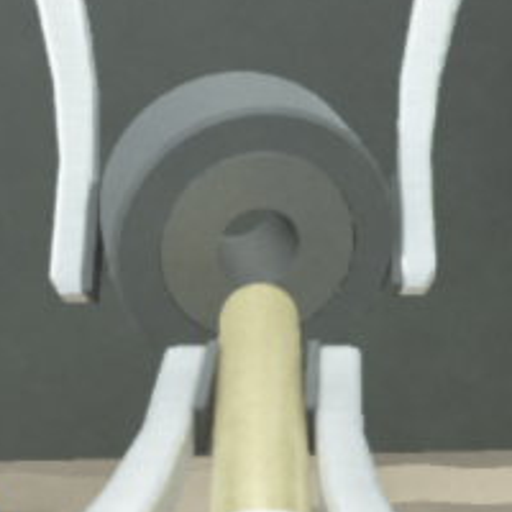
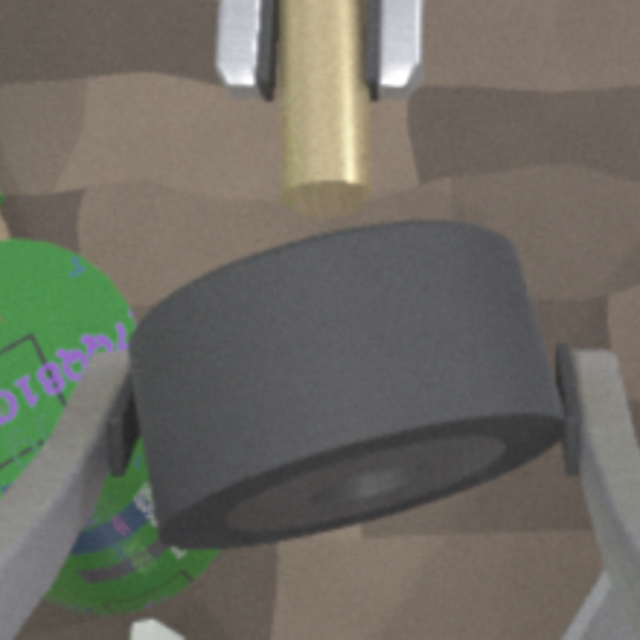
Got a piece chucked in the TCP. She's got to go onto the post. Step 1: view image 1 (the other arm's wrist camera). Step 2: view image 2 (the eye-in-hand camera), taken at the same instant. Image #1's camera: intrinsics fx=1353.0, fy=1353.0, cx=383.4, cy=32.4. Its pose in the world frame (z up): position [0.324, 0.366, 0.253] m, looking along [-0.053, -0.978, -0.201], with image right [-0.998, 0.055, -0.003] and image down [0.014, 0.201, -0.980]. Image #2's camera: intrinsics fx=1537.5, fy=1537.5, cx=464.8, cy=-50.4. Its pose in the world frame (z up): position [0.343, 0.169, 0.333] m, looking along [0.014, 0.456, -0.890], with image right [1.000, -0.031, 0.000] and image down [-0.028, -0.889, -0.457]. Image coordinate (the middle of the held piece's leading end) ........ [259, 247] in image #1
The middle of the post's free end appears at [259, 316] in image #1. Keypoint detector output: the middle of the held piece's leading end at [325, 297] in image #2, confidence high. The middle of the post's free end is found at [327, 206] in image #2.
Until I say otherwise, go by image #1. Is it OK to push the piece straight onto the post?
Not yet. Swing the piece's tail end 11° right, pivoting on its leading end. Shift the piece 4.5 mm away from the camera. Then push it straight on.

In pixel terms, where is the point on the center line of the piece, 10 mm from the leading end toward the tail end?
[244, 219]

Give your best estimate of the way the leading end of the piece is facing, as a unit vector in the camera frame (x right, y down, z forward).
[0.28, 0.22, -0.93]

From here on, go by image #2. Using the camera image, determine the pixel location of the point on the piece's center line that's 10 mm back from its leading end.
[349, 404]

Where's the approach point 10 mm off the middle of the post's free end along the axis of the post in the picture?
[330, 307]

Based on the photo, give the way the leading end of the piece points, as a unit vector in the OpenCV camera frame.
[-0.26, -0.84, 0.47]

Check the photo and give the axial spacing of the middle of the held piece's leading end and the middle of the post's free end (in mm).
10.3

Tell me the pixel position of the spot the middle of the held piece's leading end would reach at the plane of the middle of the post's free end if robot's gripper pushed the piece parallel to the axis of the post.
[322, 190]

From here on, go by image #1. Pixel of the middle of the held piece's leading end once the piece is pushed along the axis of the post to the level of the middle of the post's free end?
[259, 280]

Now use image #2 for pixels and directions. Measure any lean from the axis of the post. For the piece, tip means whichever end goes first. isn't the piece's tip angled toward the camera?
no

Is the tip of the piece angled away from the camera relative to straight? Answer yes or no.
yes
